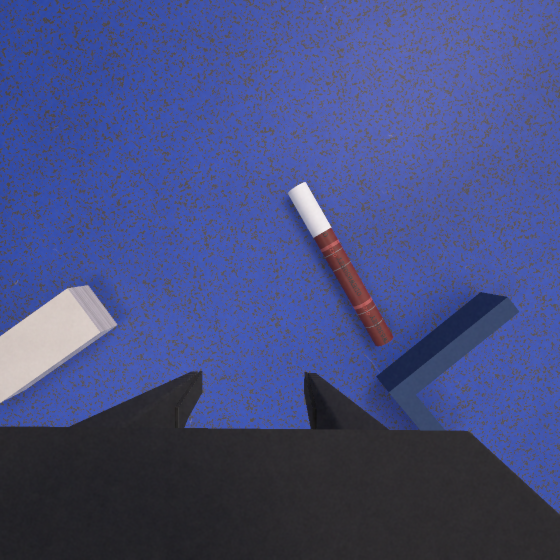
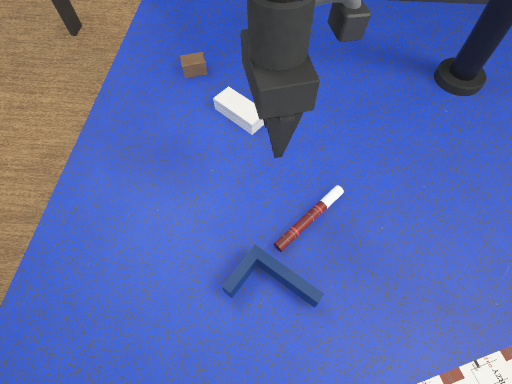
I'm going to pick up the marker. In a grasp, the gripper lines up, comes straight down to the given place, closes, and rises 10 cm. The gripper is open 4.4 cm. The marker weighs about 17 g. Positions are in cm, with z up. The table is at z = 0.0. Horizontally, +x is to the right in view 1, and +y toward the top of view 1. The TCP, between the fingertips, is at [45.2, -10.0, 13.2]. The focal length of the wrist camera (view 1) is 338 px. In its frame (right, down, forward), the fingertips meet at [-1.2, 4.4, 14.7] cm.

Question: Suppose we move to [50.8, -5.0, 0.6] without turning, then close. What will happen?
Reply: It's held firmly, and lifts cleanly.
